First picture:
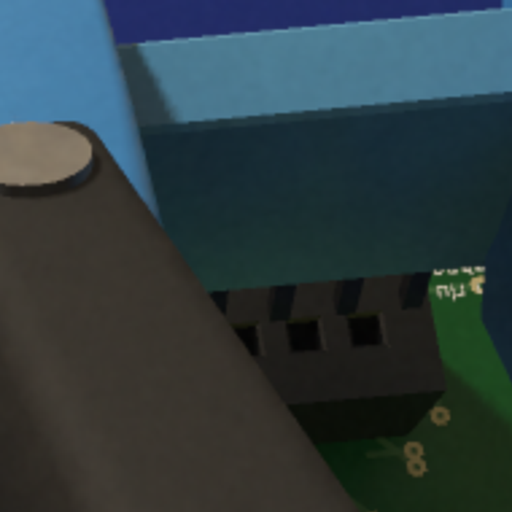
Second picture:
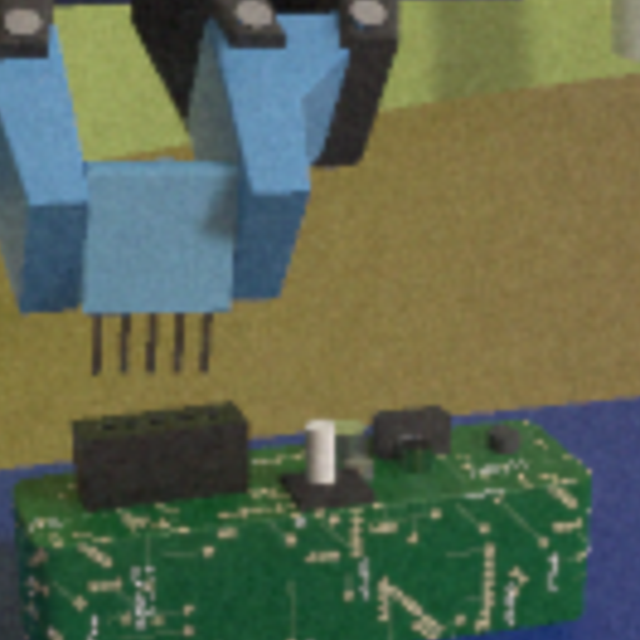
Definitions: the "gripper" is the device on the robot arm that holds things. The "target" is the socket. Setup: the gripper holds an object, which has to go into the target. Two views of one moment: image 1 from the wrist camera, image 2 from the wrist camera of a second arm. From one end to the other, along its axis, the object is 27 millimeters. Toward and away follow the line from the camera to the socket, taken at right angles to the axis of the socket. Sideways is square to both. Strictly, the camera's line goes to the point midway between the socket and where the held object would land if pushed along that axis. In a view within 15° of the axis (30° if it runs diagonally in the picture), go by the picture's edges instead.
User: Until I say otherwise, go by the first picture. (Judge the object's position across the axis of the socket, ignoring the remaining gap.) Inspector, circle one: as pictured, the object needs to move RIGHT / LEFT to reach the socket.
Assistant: Left

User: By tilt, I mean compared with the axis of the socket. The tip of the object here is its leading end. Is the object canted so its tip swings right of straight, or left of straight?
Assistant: Right

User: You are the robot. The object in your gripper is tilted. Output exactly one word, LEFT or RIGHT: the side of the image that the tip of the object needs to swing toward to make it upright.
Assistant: LEFT

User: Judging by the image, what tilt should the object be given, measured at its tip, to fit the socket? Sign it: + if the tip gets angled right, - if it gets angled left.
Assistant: -7°
